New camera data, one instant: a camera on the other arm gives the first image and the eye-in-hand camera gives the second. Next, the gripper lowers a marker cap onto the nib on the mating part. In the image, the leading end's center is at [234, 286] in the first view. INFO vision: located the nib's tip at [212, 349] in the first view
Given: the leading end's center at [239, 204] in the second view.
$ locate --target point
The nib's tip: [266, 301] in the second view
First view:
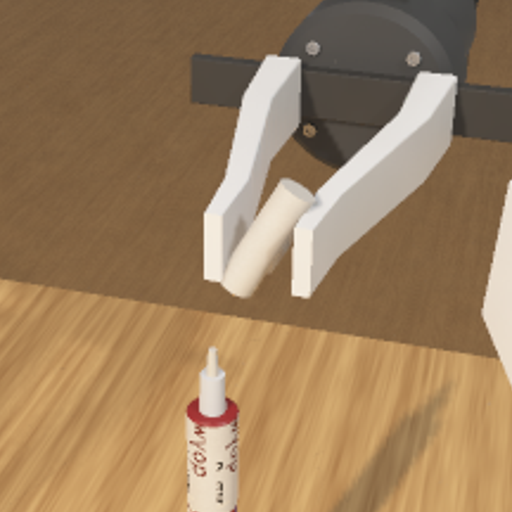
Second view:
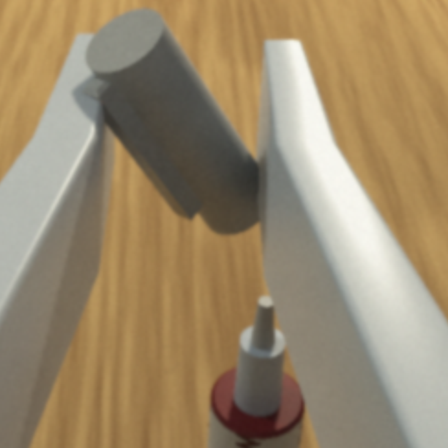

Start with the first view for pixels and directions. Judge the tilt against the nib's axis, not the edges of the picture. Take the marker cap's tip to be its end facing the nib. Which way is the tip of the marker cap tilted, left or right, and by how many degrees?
Left, 30 degrees
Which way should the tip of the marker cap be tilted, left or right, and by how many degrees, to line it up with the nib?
Right, 30 degrees
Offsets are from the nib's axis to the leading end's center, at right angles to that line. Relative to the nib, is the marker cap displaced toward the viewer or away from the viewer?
Away from the viewer
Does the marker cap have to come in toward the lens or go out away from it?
in
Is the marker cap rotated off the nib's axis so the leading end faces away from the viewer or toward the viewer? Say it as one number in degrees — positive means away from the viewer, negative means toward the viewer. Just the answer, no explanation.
-2
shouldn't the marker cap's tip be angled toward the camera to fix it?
no
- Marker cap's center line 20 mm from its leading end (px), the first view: [274, 226]
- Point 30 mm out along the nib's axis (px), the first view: [212, 251]
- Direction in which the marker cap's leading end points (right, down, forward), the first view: [-0.49, 0.79, 0.37]
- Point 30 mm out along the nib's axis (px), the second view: [281, 125]
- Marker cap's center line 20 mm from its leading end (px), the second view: [170, 106]
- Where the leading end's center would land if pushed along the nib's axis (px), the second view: [231, 313]
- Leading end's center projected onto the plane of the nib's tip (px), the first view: [233, 347]
